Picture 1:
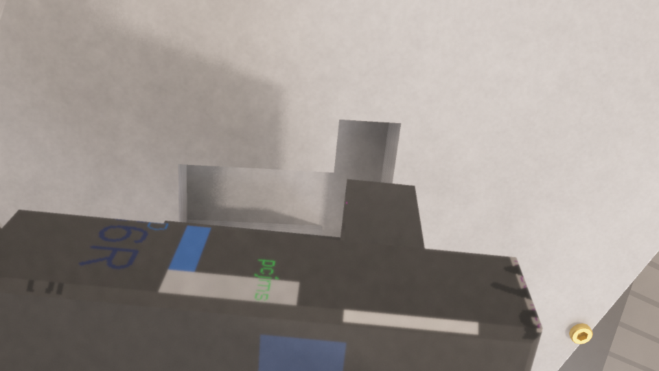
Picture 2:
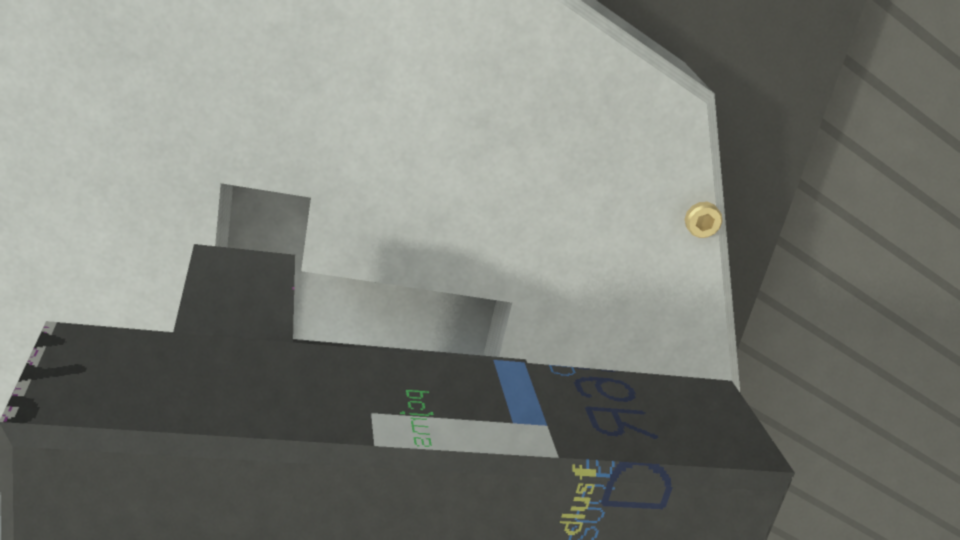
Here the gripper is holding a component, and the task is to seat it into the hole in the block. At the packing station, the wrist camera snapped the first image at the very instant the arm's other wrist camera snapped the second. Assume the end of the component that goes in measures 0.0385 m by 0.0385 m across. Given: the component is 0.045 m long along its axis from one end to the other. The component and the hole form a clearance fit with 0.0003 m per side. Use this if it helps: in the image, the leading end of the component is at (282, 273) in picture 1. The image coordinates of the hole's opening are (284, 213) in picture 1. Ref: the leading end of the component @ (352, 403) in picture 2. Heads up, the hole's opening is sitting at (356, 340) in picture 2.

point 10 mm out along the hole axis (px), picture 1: (284, 242)
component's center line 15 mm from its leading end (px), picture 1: (272, 331)
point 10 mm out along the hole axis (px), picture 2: (352, 381)
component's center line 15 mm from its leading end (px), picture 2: (357, 486)
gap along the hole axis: 17 mm
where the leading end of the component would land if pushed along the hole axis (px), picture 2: (359, 329)
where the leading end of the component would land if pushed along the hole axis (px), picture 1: (283, 221)
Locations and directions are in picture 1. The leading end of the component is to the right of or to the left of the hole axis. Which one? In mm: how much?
0 mm
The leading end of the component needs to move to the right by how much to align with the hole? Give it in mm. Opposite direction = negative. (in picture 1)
0
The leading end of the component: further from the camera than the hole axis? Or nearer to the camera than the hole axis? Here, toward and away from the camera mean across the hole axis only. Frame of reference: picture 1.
further
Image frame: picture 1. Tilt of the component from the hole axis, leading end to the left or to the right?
right
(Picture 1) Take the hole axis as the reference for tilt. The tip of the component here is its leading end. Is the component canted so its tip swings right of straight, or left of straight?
Right
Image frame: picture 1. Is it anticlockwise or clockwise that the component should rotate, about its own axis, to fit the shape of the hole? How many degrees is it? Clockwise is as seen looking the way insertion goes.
0°
